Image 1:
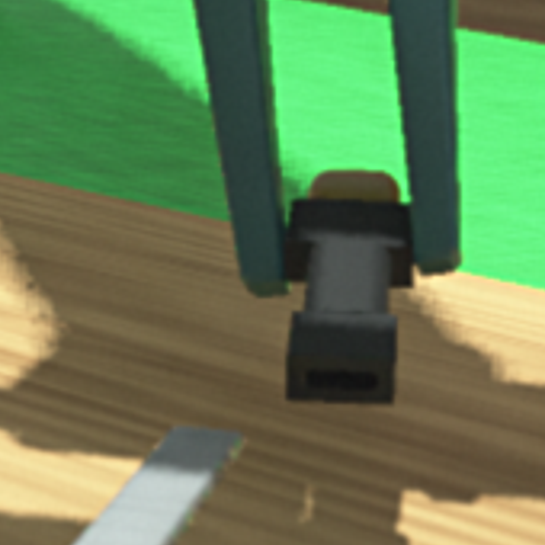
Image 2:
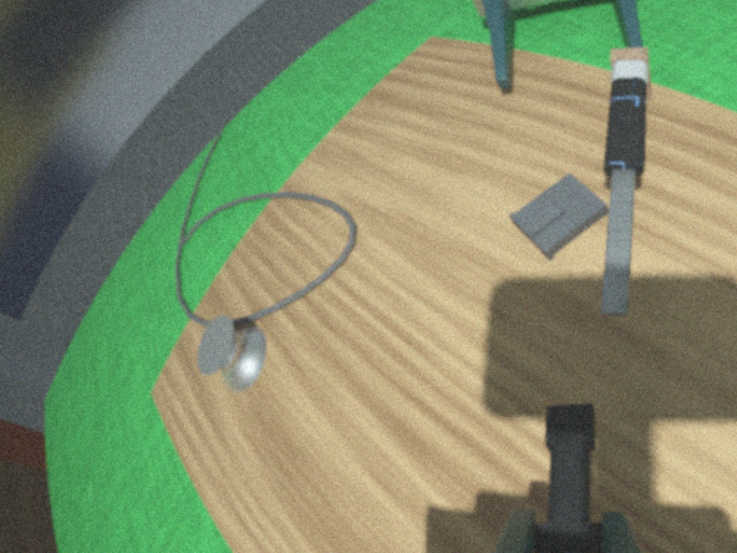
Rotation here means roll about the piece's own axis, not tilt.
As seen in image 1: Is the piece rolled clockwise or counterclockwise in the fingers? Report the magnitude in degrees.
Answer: Clockwise, 11°
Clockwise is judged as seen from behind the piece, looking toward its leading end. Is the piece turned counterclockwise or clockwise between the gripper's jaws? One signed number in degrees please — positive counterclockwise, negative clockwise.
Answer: 11
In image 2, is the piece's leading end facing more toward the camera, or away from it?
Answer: Away
